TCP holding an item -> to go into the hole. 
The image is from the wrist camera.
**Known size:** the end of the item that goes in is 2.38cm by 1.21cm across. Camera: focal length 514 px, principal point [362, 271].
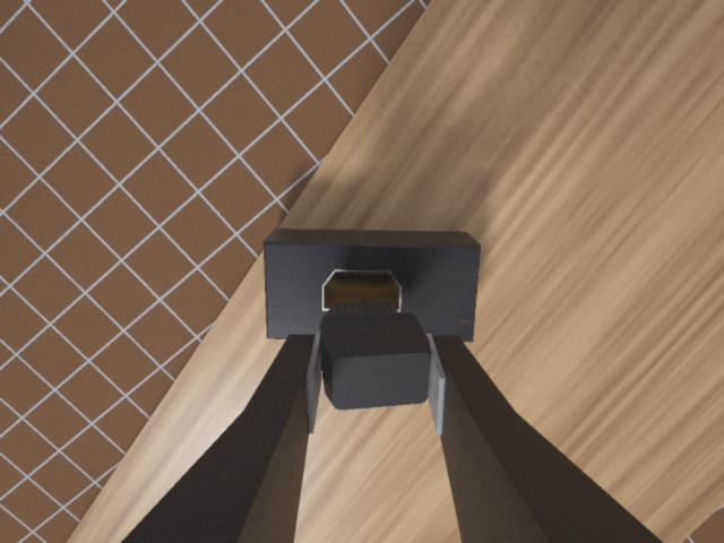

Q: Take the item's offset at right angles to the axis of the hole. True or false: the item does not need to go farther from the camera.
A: True
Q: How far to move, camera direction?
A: 4.8 mm toward the camera.
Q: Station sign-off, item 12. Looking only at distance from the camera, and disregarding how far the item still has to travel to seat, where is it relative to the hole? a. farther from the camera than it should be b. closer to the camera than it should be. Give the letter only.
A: a
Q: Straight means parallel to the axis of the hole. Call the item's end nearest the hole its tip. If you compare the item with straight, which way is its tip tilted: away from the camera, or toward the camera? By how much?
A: Toward the camera, 6 degrees
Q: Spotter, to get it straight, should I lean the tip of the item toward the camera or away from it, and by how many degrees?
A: Away from the camera, 6°
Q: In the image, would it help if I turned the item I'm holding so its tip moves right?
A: Yes
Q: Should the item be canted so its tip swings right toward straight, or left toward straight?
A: Right
